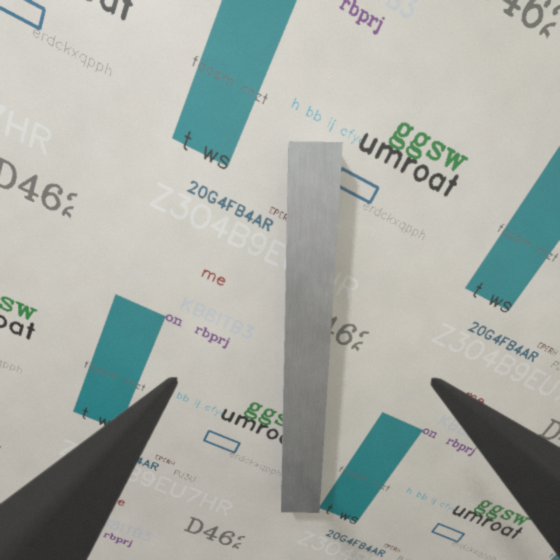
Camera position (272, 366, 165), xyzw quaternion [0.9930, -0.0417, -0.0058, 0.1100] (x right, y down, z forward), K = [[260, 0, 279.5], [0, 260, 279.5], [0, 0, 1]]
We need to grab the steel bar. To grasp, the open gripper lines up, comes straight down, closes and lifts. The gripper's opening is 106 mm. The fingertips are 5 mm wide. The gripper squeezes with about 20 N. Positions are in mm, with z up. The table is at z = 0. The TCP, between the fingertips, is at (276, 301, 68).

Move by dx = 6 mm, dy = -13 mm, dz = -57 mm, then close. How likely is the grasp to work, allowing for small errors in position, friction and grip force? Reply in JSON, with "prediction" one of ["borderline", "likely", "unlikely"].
{"prediction": "borderline"}

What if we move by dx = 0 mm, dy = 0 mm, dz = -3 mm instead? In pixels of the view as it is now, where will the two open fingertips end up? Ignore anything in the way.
(180, 376) and (426, 377)

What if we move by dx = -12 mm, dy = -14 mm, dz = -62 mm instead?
(200, 345) and (359, 346)
